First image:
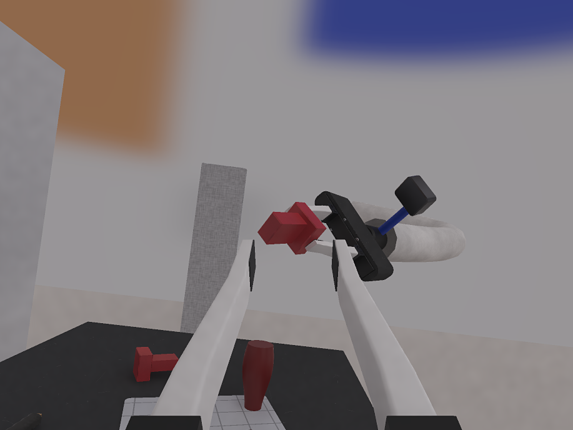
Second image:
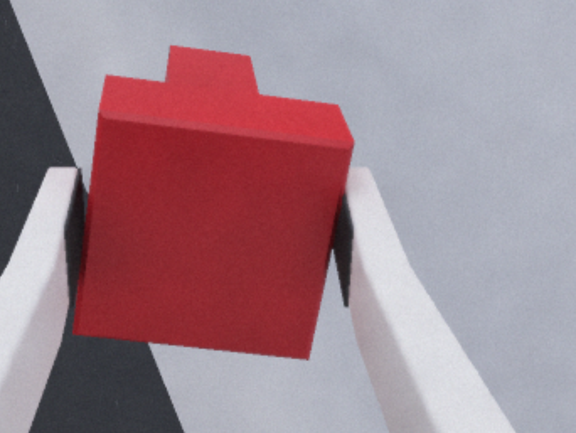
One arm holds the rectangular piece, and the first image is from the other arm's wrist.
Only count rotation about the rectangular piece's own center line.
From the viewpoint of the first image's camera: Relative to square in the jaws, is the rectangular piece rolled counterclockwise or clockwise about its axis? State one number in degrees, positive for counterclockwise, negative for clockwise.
8.4
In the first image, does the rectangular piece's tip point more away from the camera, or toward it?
toward
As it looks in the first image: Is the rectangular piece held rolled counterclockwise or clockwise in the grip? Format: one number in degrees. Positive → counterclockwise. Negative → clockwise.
8.4
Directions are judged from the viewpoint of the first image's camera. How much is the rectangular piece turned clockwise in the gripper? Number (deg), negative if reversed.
-8.4
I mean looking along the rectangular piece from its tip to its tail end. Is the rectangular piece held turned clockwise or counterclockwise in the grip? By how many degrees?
8.4° counterclockwise
